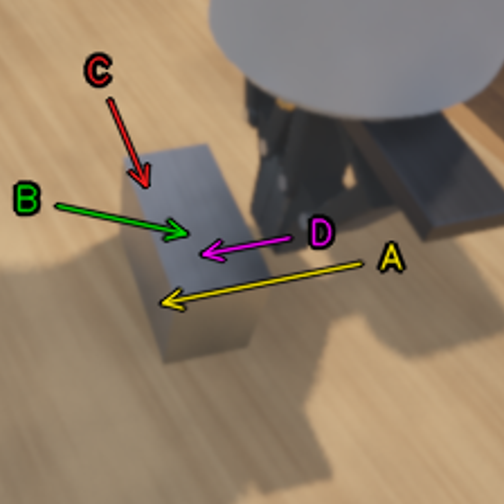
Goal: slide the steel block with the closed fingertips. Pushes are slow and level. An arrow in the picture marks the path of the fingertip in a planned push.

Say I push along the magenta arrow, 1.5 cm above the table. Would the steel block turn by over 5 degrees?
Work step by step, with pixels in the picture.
The push goes from [289, 238] to [203, 254].
In the picture, it goes mostly left.
The center of mass is at [185, 253]. Projected to the push's height, it's at [184, 258].
The push's line passes through the center of mass.
Pushing left, through the center of mass, slides it with almost no turn.
Answer: No.
